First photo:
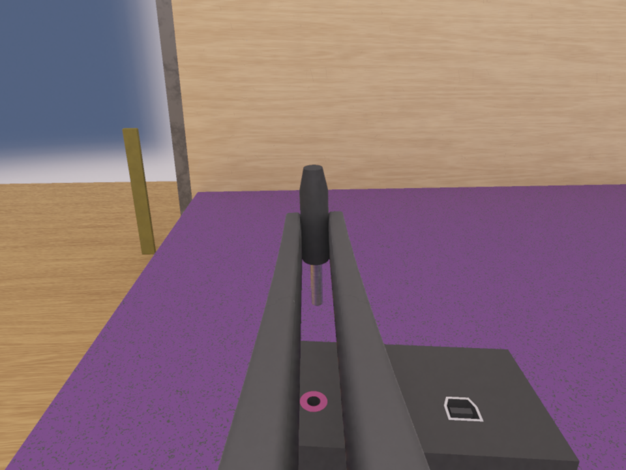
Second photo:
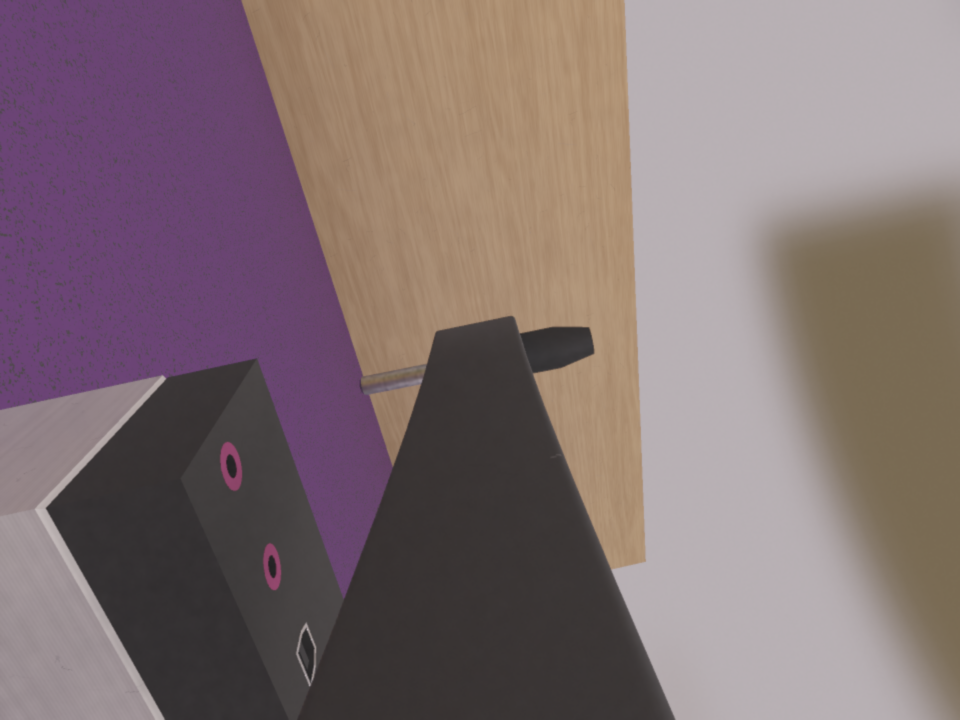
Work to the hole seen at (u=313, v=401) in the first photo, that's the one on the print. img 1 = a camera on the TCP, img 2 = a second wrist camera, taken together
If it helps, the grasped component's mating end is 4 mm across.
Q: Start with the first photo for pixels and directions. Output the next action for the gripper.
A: Swing the grasped component's rear end 2° right and 6° farther from the camera, pivoting on its leading end. Shift the grasped component 1 mm left and 22 mm closer to the camera. Then slide it straight in.
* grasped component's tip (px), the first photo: [317, 303]
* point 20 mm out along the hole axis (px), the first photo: [314, 347]
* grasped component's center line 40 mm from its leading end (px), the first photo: [313, 194]
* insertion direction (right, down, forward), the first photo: [-0.01, 0.94, 0.35]
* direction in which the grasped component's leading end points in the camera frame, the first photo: [0.03, 0.89, 0.45]
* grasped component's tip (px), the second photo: [361, 386]
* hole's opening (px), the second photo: [231, 466]
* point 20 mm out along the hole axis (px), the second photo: [344, 441]
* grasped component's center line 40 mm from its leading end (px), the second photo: [550, 348]
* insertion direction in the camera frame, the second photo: [-0.98, 0.21, -0.03]
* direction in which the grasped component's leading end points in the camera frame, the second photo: [-0.98, 0.20, 0.09]
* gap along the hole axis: 21 mm
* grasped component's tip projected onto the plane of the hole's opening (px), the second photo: [260, 408]
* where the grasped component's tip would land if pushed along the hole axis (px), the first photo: [316, 355]
